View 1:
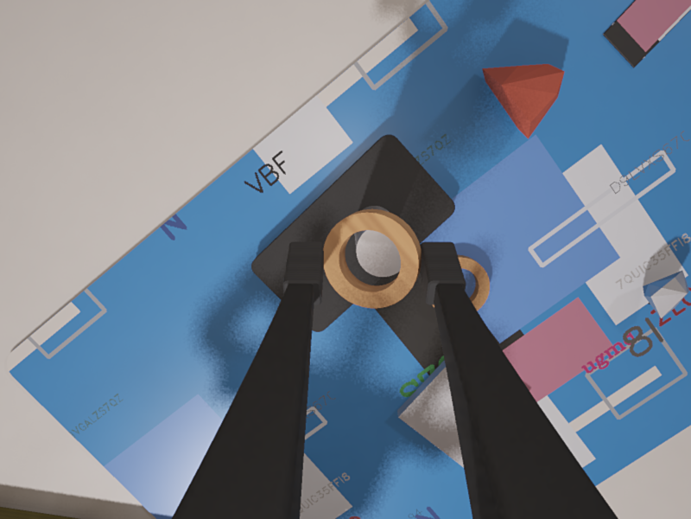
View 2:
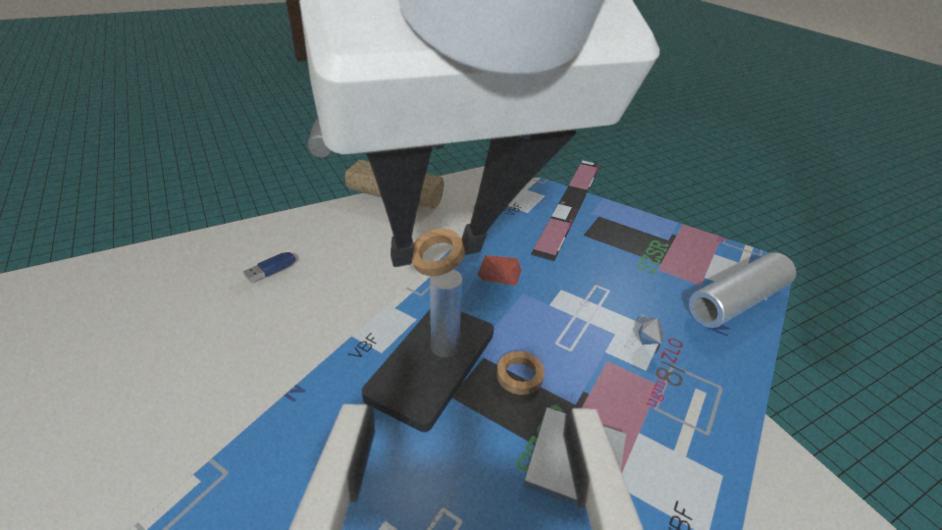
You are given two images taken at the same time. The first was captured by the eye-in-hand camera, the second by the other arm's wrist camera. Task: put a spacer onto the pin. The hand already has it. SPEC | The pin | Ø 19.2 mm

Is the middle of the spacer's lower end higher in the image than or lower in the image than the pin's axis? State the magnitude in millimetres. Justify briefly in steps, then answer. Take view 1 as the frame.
Leading end at (374, 256), pin at (383, 250)
Gap along the axis ≈ 16.8 mm
Pushed straight on, it lands at (371, 246)
Its miss has a component of 4.3 px toward the top of the picture
Scale that way ≈ 2.75 px/mm
Offset = 4.3 / 2.75 = 1.6 mm
Answer: higher, 1.6 mm

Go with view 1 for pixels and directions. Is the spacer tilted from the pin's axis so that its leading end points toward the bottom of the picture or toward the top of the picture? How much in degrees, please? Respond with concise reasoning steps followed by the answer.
Leading end at (374, 256)
10 mm back along its center line: (366, 264)
If it were straight, that would be at (376, 263)
The difference has a component of 2.0 px toward the bottom of the picture
At about 3.21 px/mm, that's 2.0 / 3.21 = 0.6 mm
Its back end leans asin(0.6 / 10) = 3° that way, so its leading end points toward the top of the picture
Answer: up, 3°

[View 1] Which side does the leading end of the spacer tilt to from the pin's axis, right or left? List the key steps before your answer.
Leading end at (374, 256)
10 mm back along its center line: (366, 264)
If it were straight, that would be at (376, 263)
The difference has a component of 10.0 px left
At about 3.28 px/mm, that's 10.0 / 3.28 = 3.0 mm
Its back end leans asin(3.0 / 10) = 17° that way, so its leading end points right
Answer: right
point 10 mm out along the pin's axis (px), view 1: (385, 256)
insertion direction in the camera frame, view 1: [0.00, -0.22, 0.98]
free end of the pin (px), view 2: (446, 278)
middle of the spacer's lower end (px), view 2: (438, 255)
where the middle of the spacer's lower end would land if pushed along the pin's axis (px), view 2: (438, 277)
